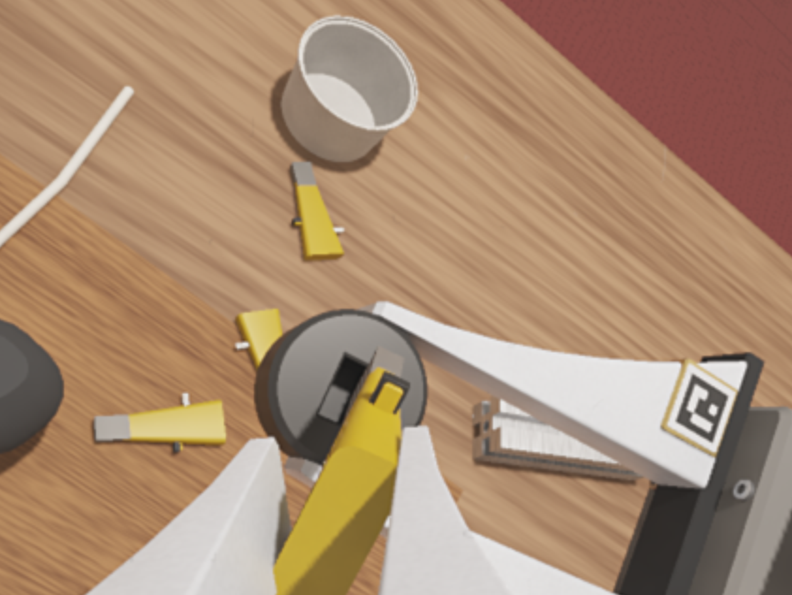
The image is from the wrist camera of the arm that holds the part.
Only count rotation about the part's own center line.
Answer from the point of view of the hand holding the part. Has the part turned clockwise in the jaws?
Yes
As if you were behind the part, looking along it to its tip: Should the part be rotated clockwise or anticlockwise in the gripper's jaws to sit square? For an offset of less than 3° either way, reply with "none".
Anticlockwise
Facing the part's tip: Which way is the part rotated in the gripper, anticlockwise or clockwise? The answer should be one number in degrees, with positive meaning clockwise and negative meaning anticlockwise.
-32
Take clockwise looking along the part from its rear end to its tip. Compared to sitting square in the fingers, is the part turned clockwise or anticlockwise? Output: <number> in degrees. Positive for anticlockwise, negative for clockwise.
-32
